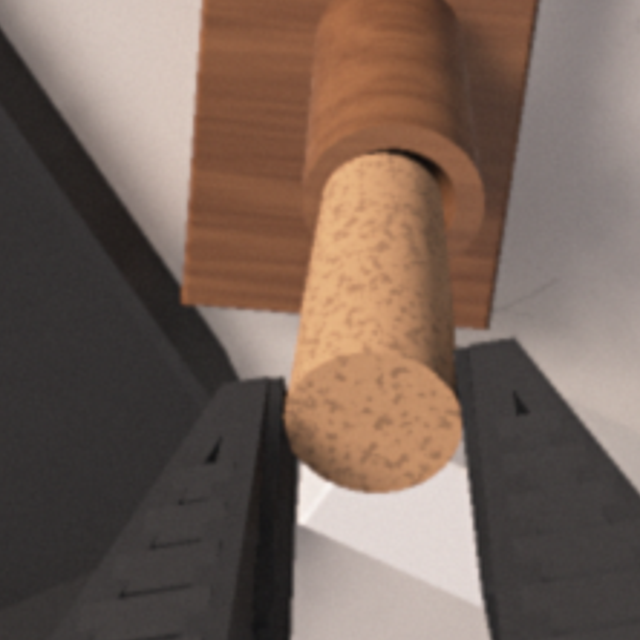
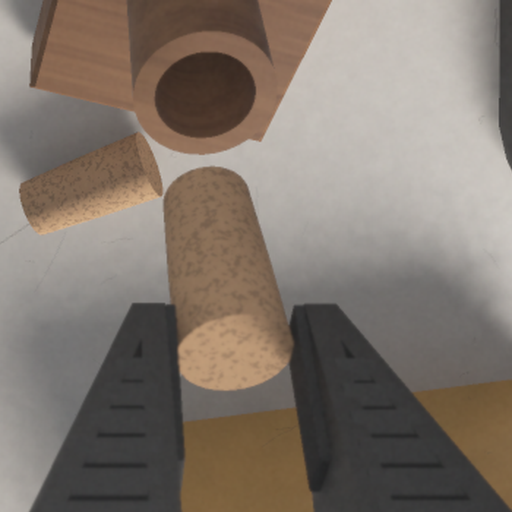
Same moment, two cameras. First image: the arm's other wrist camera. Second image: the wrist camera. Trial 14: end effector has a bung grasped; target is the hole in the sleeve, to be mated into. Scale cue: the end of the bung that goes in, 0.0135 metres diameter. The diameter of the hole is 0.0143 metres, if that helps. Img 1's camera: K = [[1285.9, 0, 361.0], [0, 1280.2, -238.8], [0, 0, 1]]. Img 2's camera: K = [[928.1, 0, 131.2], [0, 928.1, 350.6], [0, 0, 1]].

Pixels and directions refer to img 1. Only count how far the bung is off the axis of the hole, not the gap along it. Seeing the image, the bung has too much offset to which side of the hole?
The left

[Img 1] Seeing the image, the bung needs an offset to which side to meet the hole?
The right

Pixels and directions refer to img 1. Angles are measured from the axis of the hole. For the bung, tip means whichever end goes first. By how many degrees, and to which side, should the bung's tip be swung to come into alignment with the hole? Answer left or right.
2 degrees, left

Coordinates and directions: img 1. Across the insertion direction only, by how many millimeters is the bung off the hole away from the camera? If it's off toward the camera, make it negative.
-8.6 mm

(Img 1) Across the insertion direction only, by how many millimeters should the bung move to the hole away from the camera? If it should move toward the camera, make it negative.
+8.6 mm

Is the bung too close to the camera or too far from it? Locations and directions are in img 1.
Too close
